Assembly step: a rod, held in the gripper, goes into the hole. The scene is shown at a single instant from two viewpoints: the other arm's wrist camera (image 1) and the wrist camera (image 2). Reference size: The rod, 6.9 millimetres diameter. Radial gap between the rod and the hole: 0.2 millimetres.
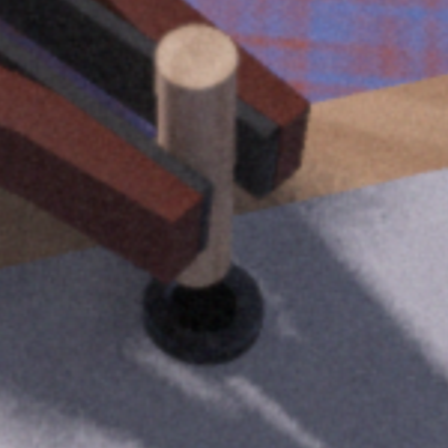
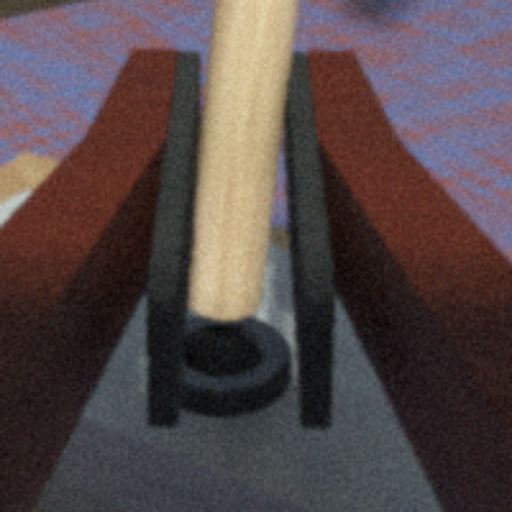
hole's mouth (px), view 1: (203, 301)
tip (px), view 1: (196, 257)
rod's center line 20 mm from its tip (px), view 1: (196, 140)
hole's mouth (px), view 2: (222, 349)
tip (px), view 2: (222, 297)
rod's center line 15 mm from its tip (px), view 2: (240, 140)
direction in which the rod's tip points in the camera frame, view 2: [-0.10, 0.95, 0.28]
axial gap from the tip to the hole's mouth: 6.3 mm
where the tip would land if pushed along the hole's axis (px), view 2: (222, 359)
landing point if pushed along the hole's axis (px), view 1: (192, 293)
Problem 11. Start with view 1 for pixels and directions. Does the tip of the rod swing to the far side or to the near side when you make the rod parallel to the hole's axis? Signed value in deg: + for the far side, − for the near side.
-5
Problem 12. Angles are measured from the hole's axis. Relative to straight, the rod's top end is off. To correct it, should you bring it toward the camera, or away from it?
away
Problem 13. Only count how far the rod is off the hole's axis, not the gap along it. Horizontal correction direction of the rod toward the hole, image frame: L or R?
R
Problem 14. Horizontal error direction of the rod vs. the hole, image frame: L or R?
L
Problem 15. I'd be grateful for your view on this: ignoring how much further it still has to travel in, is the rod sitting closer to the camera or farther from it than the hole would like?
farther
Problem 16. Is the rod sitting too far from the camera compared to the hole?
Yes
